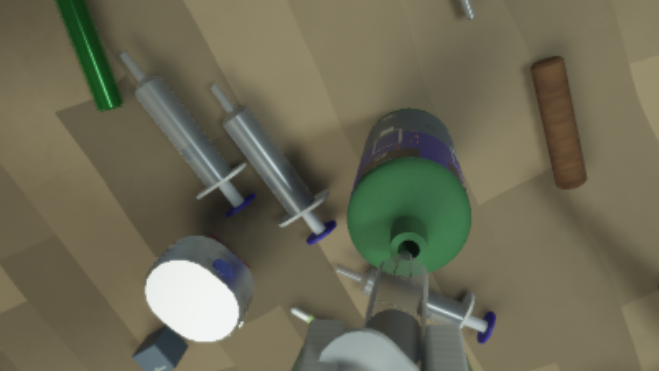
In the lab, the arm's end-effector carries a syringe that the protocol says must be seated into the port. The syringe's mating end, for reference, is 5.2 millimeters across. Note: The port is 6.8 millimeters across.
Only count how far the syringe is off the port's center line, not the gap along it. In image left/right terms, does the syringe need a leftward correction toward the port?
No
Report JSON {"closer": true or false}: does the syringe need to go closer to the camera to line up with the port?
{"closer": true}
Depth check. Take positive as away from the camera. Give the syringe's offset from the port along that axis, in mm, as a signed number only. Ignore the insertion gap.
+1.4
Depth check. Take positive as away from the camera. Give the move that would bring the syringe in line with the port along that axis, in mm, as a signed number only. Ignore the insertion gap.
-1.4
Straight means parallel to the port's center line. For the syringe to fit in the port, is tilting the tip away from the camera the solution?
No
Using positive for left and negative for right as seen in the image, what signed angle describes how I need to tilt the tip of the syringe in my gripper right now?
2.8°
